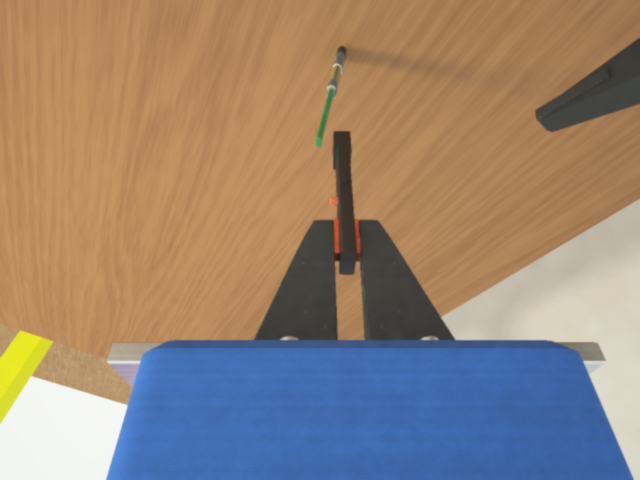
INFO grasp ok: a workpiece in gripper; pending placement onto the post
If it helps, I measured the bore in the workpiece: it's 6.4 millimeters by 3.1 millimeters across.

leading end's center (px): (341, 140)
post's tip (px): (318, 142)
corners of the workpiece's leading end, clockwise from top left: (333, 130), (350, 130), (348, 150), (332, 150)
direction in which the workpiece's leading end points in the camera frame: [0.00, -0.77, 0.64]
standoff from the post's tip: 0.33 cm
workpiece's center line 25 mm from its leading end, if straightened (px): (334, 176)
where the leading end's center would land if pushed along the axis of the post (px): (342, 136)
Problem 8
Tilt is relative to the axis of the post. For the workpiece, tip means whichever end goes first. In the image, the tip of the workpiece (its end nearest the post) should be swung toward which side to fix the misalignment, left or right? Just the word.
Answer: right
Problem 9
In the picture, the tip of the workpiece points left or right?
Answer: left
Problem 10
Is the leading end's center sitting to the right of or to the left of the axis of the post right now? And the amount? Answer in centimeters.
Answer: 1.01 cm right
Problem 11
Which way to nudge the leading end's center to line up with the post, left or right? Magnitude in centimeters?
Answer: 1.01 cm left
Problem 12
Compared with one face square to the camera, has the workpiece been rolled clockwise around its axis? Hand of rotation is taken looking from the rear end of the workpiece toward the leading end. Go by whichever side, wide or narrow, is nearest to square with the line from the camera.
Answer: yes
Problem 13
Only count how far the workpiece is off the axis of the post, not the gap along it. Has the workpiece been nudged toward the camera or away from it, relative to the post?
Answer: Toward it
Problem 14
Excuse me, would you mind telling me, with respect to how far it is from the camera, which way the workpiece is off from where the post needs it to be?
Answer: Too near the camera
